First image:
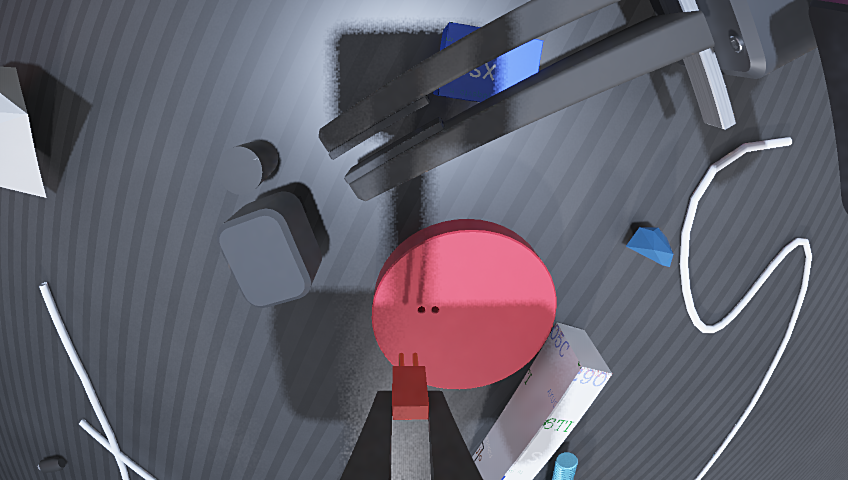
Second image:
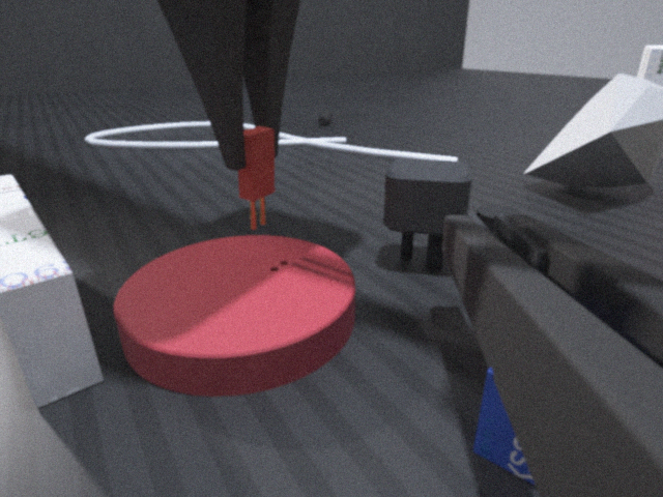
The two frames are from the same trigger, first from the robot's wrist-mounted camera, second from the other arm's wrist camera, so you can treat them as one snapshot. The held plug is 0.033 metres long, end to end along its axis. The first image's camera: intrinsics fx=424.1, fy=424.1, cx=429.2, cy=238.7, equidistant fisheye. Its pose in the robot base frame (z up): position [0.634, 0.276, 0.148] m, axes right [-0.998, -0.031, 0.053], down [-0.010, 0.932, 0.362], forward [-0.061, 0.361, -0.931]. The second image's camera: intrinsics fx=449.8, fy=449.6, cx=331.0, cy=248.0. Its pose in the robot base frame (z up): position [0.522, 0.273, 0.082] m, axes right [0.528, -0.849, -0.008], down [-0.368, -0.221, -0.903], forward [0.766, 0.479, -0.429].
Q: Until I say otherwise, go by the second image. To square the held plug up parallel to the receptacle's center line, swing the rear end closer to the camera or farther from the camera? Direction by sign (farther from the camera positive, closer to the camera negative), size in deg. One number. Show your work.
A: Tip at [258, 225]
30 mm back along its center line: [255, 140]
If it were straight, that would be at [251, 139]
The difference has a component of 1.0 px closer to the camera
At about 0.65 px/mm, that's 1.0 / 0.65 = 1.5 mm
Its rear end leans asin(1.5 / 30) = 3° that way, so its tip points farther from the camera
=> 3
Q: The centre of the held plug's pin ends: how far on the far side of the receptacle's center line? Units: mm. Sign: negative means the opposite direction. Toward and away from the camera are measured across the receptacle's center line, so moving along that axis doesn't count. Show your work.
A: The second image: tip at [258, 225], receptacle at [279, 265]
The first image: tip at [408, 354], receptacle at [428, 309]
Let g be the gap along the axis, d the offset away from the second image's camera, and s the offset to the right in the second image
s ≈ -6.2 mm
In the second image it looks 14.5 mm out along the axis: 0.89 g + 0.46 d + 0.01 s = 14.5
In the first image it looks -9.1 mm across the axis (right is positive): -0.83 d - 0.56 s = -9.1
Solving: g = 8.5 mm, d = 15.1 mm
=> 15.1
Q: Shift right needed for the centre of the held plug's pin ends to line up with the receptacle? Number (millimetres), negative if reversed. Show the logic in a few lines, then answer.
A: Tip at [258, 225], receptacle at [279, 265]
Gap along the axis ≈ 8.5 mm
Pushed straight in, it lands at [260, 247]
Its miss has a component of 18.1 px left
Scale that way ≈ 2.93 px/mm
Offset = 18.1 / 2.93 = 6.2 mm
=> 6.2
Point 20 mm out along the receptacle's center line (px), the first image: [431, 340]
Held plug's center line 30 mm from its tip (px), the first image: [410, 406]
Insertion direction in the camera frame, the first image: [-0.05, -0.36, 0.93]
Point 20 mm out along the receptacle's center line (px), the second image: [276, 208]
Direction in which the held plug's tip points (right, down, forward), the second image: [-0.05, 0.88, 0.47]
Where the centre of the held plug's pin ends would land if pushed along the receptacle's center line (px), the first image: [407, 341]
